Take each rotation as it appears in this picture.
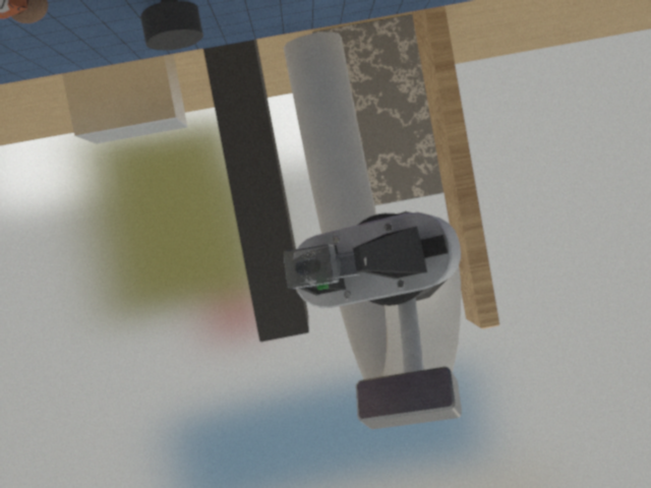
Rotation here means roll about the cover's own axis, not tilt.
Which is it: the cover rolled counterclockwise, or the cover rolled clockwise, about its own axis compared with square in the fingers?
Clockwise
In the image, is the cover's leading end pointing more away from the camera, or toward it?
Toward
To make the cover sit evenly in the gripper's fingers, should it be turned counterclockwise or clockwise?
Counterclockwise
